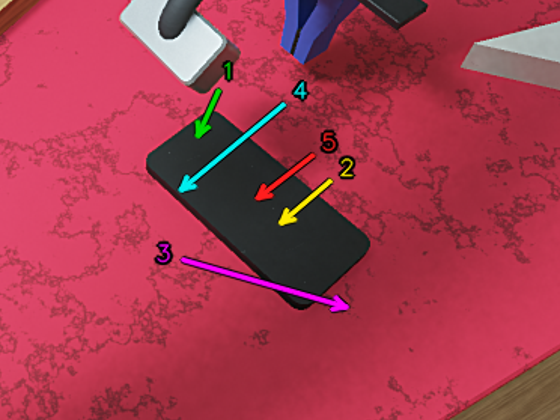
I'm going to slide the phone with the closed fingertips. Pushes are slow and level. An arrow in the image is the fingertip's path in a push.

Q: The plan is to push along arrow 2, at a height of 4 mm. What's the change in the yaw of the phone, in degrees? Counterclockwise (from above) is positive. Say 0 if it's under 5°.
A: -23
